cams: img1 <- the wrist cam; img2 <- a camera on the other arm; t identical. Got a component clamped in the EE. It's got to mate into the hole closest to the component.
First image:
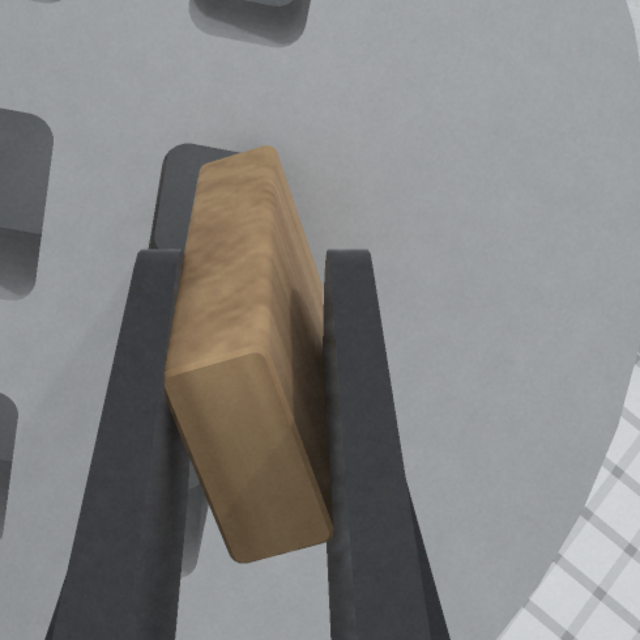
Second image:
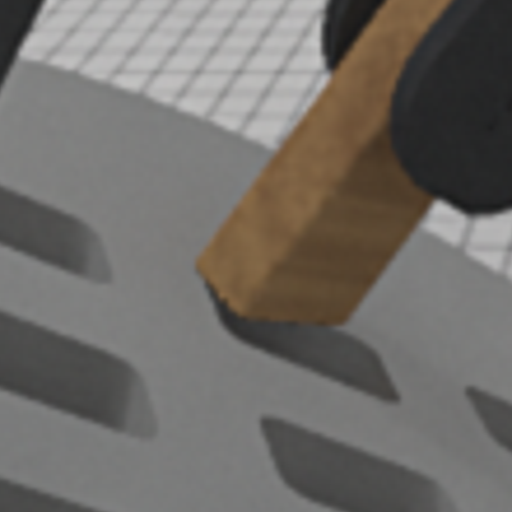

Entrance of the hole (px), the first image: (205, 243)
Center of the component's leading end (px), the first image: (262, 230)
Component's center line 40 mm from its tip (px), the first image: (251, 426)
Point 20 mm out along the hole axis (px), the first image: (195, 325)
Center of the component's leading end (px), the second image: (269, 297)
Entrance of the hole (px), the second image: (303, 340)
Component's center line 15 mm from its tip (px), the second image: (364, 168)
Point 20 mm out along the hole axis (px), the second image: (428, 163)
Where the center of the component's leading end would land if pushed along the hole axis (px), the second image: (267, 300)
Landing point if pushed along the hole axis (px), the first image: (262, 229)
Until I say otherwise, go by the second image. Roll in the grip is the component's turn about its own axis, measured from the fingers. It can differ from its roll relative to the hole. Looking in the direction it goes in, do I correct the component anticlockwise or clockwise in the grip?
clockwise
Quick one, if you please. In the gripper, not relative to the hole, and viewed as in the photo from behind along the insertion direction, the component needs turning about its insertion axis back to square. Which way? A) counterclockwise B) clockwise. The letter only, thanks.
B
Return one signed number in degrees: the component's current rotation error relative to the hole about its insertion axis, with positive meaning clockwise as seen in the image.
-29
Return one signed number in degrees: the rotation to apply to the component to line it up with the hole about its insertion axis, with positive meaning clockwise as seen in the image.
29
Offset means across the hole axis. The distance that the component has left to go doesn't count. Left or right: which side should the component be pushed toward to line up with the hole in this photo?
right
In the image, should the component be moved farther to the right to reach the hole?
Yes
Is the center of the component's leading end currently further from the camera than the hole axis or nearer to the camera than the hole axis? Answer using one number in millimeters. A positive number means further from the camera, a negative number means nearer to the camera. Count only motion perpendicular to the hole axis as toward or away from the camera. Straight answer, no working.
+3.4
